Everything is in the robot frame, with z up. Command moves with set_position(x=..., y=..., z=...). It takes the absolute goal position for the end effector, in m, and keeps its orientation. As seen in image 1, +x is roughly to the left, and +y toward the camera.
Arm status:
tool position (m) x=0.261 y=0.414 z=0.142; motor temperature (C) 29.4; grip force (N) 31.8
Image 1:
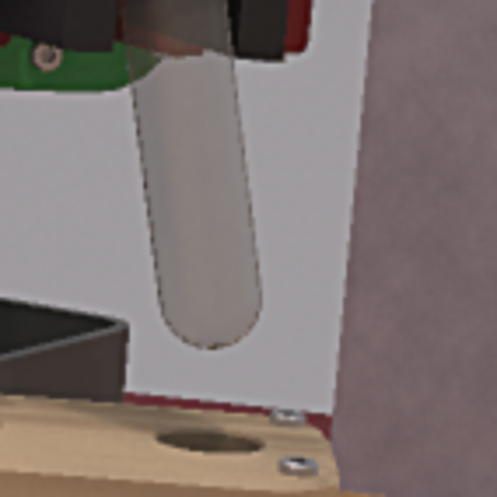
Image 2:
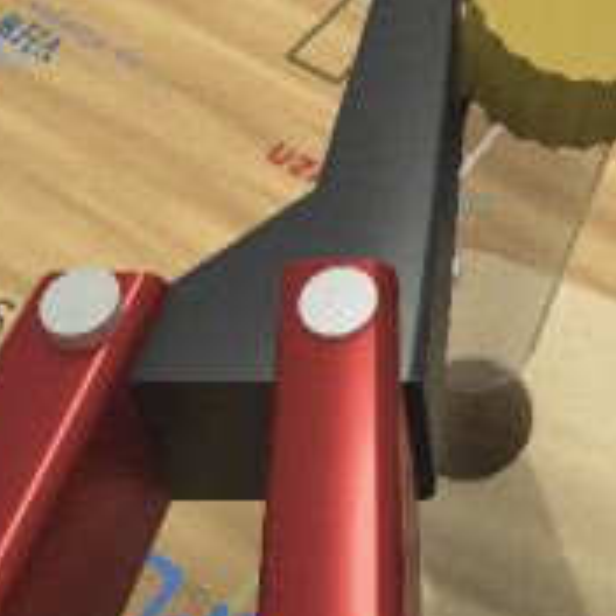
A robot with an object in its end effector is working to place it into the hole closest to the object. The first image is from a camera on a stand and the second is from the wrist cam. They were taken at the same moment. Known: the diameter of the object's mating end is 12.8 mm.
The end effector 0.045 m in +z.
set_position(x=0.261, y=0.414, z=0.187)
